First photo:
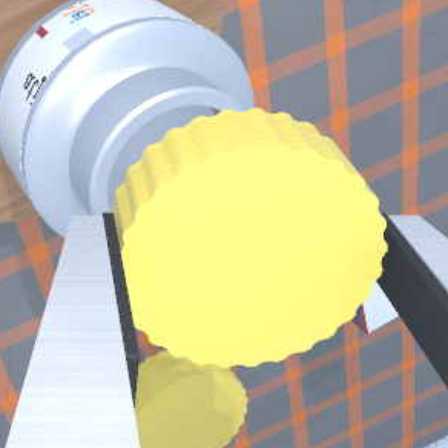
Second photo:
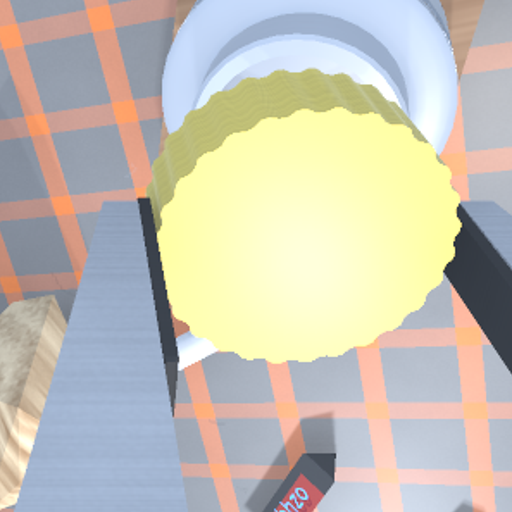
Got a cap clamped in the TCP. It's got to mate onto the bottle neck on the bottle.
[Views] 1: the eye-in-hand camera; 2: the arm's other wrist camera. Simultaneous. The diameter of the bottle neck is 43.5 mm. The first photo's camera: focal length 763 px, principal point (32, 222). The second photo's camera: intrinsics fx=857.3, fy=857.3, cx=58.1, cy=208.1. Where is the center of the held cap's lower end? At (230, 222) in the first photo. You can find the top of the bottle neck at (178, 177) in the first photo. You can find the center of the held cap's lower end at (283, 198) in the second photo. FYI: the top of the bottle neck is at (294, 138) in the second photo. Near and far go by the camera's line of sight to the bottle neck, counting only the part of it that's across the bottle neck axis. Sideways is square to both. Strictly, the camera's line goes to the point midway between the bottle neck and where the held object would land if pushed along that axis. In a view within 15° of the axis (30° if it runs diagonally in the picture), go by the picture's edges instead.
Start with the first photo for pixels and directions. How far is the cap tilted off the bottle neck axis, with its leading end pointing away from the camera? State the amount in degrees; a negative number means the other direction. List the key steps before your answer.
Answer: Leading end at (230, 222)
10 mm back along its center line: (242, 248)
If it were straight, that would be at (257, 247)
The difference has a component of 7.8 px toward the camera
At about 3.62 px/mm, that's 7.8 / 3.62 = 2.2 mm
Its rear end leans asin(2.2 / 10) = 13° that way, so its leading end points away from the camera
Final answer: 13
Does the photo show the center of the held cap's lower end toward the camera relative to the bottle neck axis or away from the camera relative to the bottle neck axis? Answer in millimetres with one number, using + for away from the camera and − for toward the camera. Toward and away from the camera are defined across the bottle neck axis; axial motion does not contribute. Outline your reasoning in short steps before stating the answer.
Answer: The first photo: leading end at (230, 222), bottle neck at (178, 177)
The second photo: leading end at (283, 198), bottle neck at (294, 138)
Let g be the gap along the axis, d the offset away from the first photo's camera, and s the offset downward in the first photo
s ≈ -0.7 mm
In the first photo it looks 14.0 mm out along the axis: 0.64 g + 0.77 d = 14.0
In the second photo it looks 10.9 mm out along the axis: 0.43 g - 0.62 d - 0.66 s = 10.9
Solving: g = 23.0 mm, d = -0.9 mm
Final answer: -0.9
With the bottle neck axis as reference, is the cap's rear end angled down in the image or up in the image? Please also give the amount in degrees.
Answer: down, 13°
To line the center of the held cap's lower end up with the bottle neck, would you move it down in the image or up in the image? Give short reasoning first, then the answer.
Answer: Leading end at (230, 222), bottle neck at (178, 177)
Gap along the axis ≈ 23.0 mm
Pushed straight on, it lands at (178, 173)
Its miss has a component of 3.3 px up in the image
Scale that way ≈ 4.41 px/mm
Offset = 3.3 / 4.41 = 0.7 mm
Final answer: down
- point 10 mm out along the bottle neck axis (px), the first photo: (199, 197)
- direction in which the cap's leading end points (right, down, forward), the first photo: [0.00, -0.51, 0.86]
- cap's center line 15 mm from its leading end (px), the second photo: (303, 243)
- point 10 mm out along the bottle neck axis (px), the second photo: (290, 160)
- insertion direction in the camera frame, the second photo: [0.31, -0.49, 0.82]
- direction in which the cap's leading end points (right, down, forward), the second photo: [0.00, -0.51, 0.86]
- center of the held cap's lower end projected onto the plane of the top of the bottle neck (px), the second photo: (294, 144)
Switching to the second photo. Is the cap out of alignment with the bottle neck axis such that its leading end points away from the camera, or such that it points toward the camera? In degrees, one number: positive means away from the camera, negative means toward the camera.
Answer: 1
